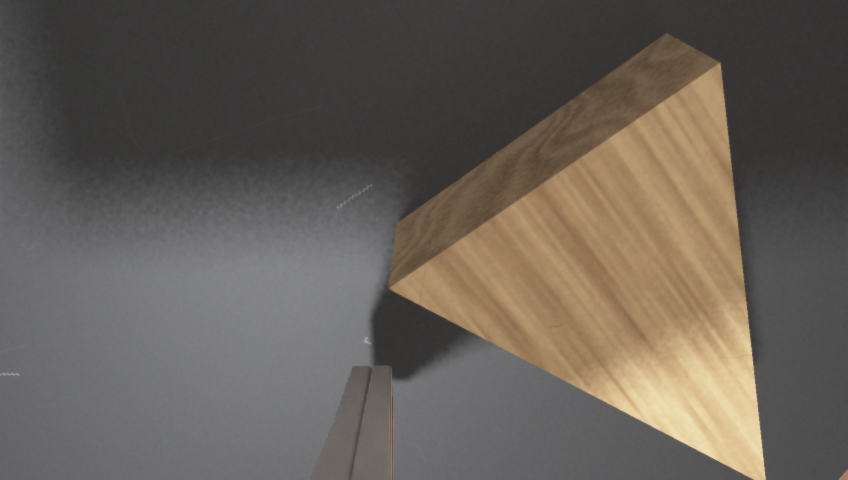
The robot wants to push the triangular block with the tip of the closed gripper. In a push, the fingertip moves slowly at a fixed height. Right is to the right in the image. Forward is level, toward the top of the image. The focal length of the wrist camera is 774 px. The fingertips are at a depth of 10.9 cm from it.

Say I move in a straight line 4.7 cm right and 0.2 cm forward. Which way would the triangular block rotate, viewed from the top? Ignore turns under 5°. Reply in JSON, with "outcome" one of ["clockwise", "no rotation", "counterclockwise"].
{"outcome": "counterclockwise"}

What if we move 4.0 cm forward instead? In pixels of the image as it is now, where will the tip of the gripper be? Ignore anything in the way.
(365, 113)
